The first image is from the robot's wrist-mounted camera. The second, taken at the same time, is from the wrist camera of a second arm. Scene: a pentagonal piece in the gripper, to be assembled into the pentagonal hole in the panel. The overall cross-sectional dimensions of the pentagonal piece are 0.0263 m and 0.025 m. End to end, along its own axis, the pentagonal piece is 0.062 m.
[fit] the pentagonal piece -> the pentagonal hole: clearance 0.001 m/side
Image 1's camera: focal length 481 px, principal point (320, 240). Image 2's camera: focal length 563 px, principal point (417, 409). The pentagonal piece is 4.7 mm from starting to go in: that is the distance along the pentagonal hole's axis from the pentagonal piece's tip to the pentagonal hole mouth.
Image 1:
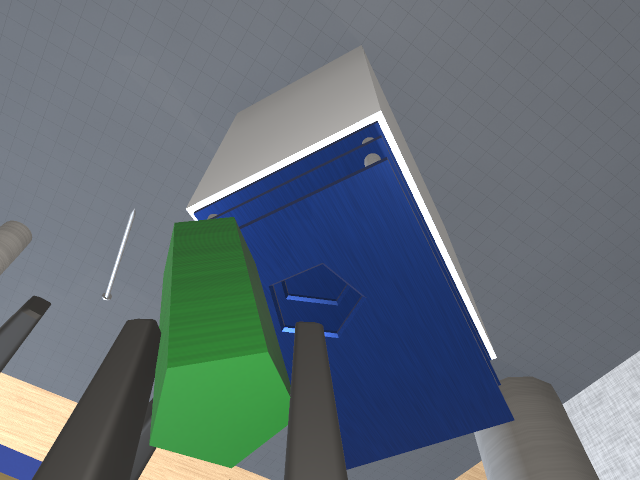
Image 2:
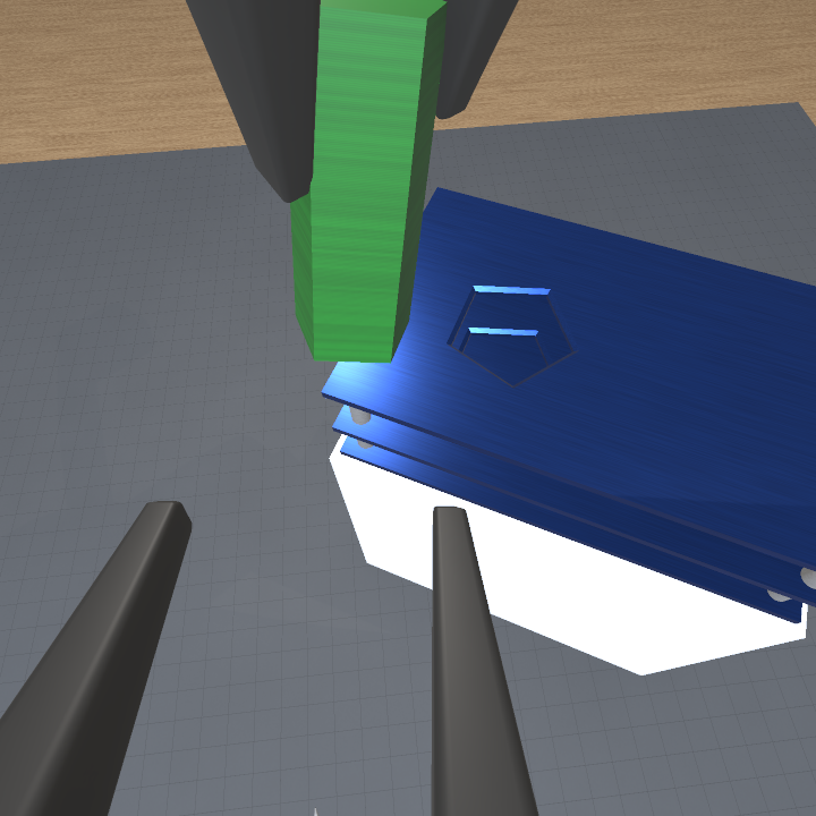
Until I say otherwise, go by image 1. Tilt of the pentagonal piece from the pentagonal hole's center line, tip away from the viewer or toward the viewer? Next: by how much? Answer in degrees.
away, 10°
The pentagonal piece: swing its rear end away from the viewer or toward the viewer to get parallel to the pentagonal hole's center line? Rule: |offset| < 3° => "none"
away
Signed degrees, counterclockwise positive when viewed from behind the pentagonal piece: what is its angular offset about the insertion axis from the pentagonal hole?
-28
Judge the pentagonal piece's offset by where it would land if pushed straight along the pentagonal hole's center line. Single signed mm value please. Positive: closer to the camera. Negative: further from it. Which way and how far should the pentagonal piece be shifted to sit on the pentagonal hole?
-14
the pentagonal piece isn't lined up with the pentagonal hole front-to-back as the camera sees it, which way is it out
forward, toward the camera
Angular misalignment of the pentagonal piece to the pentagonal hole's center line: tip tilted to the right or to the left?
left
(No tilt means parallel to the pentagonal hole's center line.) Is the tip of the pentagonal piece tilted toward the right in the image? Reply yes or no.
no
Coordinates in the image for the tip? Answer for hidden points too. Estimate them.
(208, 255)
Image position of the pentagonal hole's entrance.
(315, 304)
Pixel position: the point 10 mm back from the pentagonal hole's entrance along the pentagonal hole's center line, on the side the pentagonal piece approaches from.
(314, 325)
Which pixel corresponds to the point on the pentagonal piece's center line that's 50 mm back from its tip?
(220, 366)
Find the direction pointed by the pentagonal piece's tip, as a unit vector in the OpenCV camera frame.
[-0.25, -0.40, 0.88]
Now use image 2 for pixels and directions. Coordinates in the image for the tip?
(353, 329)
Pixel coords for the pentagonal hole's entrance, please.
(512, 329)
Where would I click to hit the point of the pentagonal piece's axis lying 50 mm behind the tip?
(362, 87)
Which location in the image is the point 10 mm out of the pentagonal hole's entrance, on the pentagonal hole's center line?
(518, 302)
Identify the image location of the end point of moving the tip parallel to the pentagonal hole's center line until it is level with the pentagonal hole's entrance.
(355, 342)
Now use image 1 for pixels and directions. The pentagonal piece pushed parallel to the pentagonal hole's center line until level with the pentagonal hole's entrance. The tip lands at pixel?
(212, 246)
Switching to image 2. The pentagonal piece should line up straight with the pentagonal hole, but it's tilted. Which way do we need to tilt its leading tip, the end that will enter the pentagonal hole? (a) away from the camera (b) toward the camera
a
